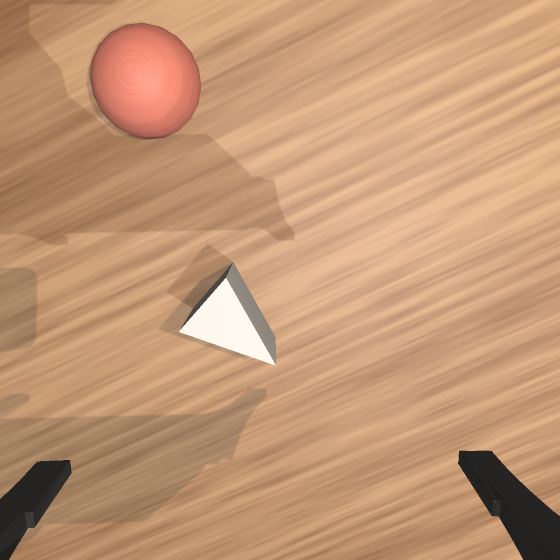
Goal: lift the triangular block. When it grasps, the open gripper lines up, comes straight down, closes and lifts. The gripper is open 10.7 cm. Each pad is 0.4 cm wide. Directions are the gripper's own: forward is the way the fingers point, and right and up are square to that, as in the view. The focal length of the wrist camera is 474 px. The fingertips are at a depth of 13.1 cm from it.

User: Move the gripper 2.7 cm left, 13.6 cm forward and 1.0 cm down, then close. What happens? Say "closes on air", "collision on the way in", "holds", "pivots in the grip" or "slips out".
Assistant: holds

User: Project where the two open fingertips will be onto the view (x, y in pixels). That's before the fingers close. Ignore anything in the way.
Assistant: (126, 338) and (317, 334)
